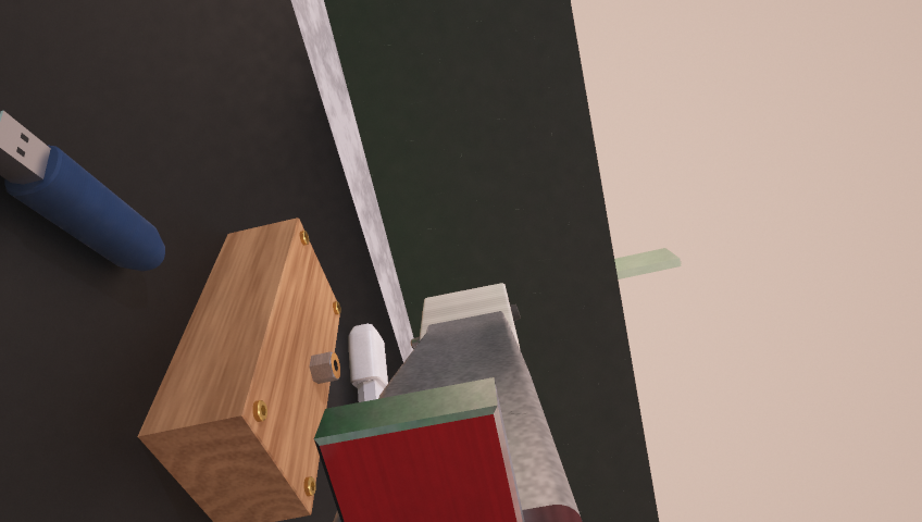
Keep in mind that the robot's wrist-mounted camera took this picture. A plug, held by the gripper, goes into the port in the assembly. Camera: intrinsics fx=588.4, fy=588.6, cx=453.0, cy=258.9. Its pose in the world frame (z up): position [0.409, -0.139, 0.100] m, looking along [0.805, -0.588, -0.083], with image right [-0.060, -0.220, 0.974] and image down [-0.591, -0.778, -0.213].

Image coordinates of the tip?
[411, 344]
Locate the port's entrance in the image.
[335, 365]
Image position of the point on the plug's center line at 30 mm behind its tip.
[500, 316]
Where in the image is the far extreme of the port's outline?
[337, 365]
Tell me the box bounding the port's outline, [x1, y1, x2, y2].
[333, 359, 337, 371]
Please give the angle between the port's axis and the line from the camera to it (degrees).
72°
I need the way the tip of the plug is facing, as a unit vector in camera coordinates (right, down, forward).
[-0.94, 0.31, 0.12]
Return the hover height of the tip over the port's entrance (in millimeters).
26.5 mm
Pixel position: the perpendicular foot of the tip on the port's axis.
[413, 349]
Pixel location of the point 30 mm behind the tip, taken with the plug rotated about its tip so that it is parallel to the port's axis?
[502, 325]
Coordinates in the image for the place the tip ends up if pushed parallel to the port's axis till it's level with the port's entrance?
[333, 361]
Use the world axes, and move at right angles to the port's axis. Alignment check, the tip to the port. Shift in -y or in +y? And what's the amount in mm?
-y, 2.3 mm
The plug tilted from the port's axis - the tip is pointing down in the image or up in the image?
Down
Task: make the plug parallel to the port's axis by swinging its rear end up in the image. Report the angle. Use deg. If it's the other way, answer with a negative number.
-6
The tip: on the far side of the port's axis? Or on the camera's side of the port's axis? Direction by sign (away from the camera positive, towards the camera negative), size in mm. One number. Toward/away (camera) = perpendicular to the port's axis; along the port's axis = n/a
-1.6
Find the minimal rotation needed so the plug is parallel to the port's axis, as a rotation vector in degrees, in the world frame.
[6, -2, 0]
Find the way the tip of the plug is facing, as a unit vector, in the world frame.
[-0.03, -0.11, -0.99]
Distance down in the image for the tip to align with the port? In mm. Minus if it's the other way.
+1.6
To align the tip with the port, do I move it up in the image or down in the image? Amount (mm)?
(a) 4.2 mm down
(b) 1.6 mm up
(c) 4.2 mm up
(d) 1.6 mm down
d
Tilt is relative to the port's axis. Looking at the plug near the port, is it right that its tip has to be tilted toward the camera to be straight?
Yes
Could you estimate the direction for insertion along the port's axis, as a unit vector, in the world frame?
[0.00, 0.00, -1.00]
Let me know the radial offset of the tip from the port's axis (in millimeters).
2.3 mm
